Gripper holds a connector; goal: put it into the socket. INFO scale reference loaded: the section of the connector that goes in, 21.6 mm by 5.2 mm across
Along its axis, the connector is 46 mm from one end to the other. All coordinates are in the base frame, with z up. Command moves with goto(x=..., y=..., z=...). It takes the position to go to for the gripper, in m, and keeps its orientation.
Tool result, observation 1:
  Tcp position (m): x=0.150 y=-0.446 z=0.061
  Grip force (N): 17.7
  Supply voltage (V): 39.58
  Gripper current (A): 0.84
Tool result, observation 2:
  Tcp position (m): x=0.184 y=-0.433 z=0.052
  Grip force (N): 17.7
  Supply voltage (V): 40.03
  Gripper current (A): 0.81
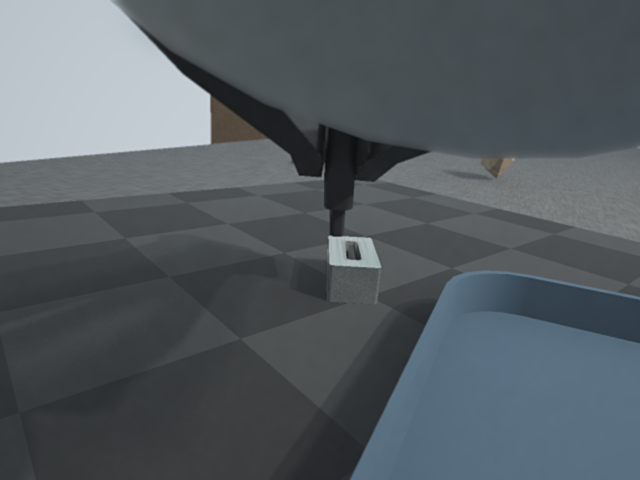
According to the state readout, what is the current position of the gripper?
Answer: x=0.184 y=-0.433 z=0.052
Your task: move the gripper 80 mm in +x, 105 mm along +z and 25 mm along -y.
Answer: goto(x=0.264, y=-0.458, z=0.157)
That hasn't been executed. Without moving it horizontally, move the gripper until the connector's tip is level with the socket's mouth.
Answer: goto(x=0.184, y=-0.433, z=0.041)
